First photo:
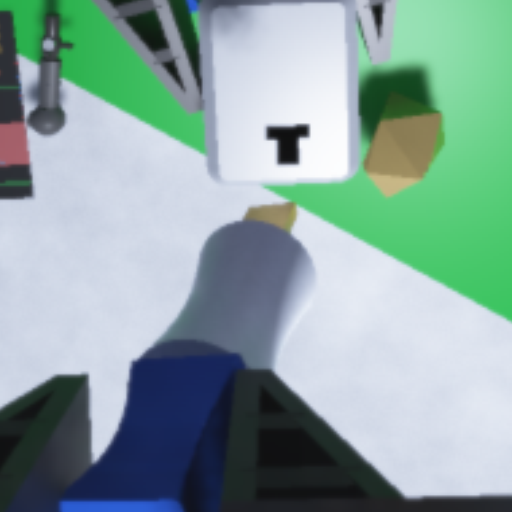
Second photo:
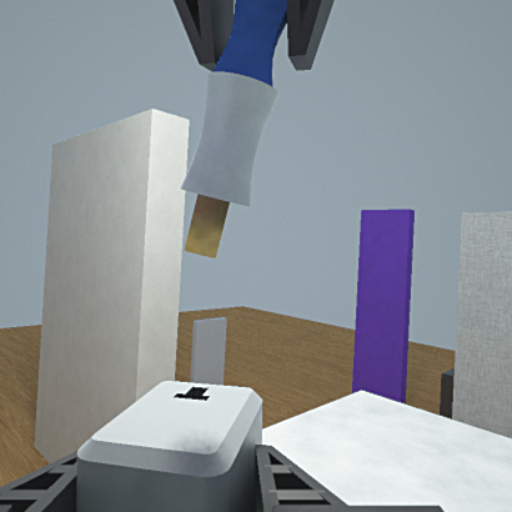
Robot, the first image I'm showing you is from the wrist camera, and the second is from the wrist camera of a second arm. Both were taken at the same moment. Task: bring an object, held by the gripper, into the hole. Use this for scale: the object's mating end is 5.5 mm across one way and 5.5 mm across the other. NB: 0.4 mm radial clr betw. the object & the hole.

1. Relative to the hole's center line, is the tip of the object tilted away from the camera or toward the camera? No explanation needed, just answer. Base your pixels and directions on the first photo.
Away

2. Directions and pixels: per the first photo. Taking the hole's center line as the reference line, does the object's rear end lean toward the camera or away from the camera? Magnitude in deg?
3° toward

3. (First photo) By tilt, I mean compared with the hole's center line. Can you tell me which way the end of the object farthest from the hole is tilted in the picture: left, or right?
Left

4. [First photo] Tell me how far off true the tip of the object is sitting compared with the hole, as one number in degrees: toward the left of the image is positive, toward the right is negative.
-15°

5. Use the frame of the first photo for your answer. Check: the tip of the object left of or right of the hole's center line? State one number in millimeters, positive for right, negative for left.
-2.0

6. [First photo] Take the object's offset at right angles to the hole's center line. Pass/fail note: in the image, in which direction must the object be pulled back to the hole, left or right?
Right

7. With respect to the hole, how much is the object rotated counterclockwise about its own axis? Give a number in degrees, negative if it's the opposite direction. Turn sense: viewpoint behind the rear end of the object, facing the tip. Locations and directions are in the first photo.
12

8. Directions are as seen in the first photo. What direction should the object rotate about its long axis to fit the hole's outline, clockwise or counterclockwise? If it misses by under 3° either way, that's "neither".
Clockwise

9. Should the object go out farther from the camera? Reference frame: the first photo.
Yes

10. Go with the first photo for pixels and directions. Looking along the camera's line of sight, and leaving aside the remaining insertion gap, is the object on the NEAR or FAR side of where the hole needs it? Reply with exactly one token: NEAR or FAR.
NEAR

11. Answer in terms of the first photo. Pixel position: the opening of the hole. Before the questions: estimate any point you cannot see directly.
[287, 145]

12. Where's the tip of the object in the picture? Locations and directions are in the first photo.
[278, 225]

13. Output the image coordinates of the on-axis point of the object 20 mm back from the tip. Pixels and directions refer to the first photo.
[229, 334]

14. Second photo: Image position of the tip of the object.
[201, 253]

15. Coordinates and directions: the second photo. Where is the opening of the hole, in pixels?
[195, 392]

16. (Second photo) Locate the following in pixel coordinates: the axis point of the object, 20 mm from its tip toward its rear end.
[229, 140]

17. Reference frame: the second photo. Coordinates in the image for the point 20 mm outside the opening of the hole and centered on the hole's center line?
[195, 283]

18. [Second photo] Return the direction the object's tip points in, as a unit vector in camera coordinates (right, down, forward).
[-0.25, 0.97, 0.09]

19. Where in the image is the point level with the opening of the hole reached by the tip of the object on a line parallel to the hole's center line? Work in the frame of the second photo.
[200, 400]

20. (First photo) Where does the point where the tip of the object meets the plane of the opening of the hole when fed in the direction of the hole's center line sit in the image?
[271, 124]
